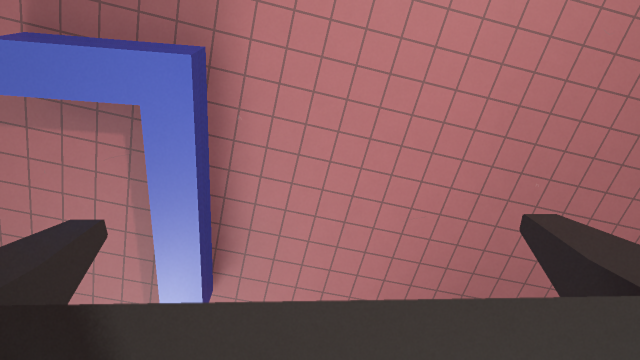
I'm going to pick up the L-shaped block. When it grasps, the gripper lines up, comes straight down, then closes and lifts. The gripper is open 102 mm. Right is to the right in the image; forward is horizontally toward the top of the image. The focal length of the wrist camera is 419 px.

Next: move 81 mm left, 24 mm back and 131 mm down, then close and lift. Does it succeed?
Yes.
